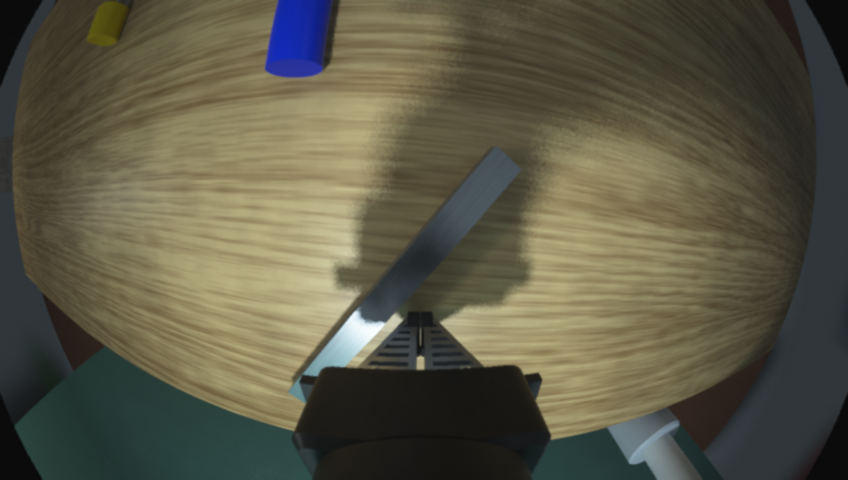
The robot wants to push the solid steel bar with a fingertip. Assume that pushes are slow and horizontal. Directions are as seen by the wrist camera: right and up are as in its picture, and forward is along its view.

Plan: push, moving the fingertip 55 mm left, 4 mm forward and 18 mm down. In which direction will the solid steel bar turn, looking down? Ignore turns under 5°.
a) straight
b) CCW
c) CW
c

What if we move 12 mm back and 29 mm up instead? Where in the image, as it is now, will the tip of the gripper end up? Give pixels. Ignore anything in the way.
(419, 278)

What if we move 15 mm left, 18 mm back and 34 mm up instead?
(391, 271)
